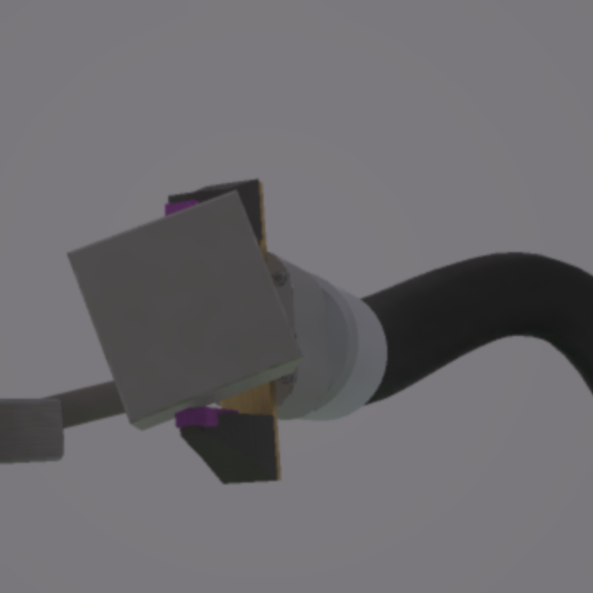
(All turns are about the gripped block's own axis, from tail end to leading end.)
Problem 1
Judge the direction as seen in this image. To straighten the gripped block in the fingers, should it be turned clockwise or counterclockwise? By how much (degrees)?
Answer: Clockwise, 18°
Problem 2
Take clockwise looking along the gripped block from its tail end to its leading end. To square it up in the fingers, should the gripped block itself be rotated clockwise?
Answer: No
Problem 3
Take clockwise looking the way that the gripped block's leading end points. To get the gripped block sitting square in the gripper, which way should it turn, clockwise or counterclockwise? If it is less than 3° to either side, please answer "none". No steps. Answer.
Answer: Counterclockwise
